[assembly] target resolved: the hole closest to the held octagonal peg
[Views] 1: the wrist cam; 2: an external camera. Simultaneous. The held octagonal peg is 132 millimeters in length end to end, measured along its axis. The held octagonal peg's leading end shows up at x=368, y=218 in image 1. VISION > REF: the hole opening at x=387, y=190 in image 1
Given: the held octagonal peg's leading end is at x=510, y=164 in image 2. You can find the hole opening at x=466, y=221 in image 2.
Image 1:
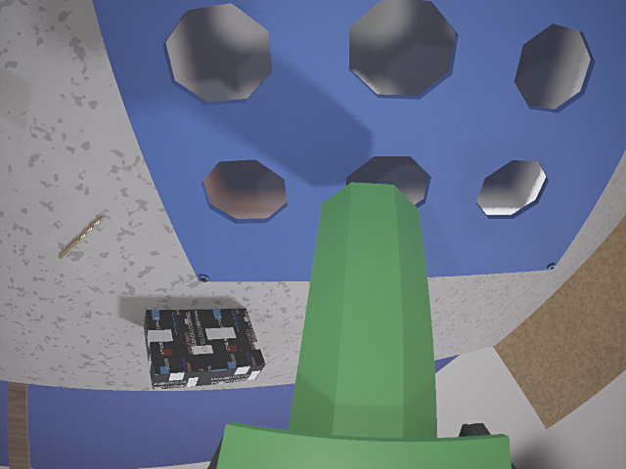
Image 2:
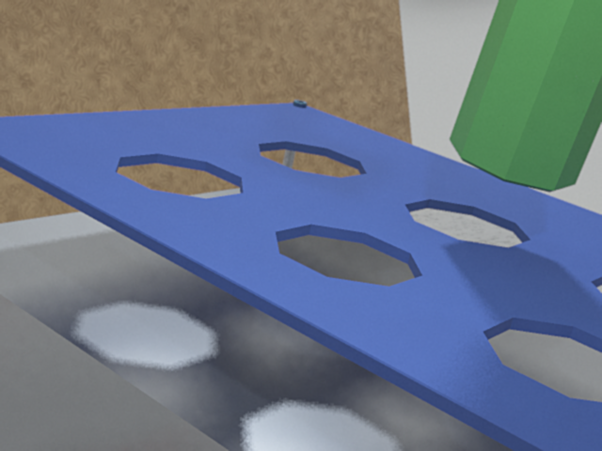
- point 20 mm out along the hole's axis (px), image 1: x=394, y=220
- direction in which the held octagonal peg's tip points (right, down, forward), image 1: [0.11, -0.72, 0.68]
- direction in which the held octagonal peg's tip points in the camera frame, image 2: [-0.26, 0.88, 0.39]
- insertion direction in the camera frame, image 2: [-0.20, 0.93, 0.32]
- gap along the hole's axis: 25 mm
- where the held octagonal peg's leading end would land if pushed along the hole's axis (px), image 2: x=489, y=238
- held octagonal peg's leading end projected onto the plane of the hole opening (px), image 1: x=362, y=179

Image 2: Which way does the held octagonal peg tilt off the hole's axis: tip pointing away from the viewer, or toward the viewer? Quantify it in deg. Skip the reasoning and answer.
away, 4°

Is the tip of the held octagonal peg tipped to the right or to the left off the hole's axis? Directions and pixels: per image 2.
left

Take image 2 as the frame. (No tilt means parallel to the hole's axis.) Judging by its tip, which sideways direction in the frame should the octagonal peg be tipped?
Right

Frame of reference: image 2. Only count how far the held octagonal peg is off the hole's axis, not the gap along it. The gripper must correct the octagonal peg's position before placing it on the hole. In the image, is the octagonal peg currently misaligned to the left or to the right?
To the right

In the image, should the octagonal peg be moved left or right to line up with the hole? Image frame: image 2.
Left

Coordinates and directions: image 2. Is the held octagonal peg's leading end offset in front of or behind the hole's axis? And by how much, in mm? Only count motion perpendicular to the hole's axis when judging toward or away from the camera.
in front, 12 mm

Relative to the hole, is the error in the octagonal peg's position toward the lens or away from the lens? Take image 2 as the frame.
Toward the lens
